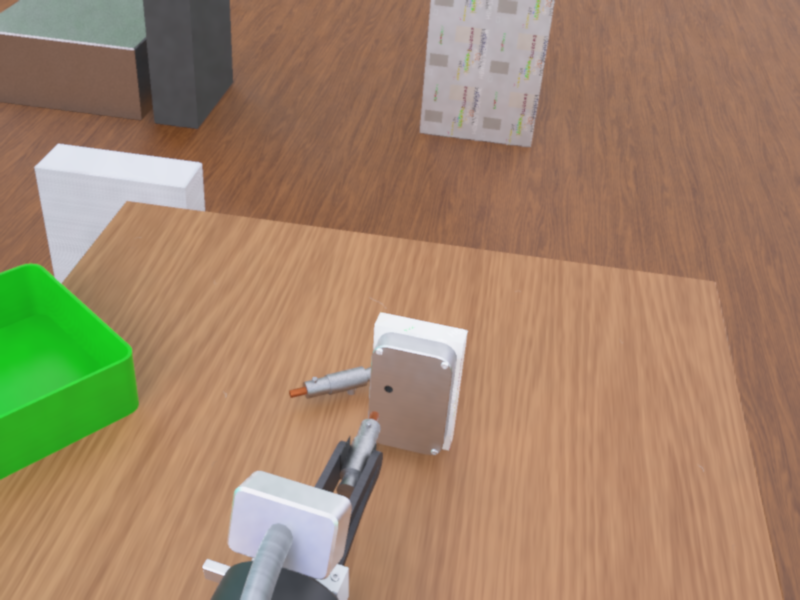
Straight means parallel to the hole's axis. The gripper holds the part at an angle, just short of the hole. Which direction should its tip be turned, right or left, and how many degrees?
Right, 2 degrees
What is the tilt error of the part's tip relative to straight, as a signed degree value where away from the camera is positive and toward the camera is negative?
+2°
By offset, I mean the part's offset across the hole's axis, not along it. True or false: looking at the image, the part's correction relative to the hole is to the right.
True
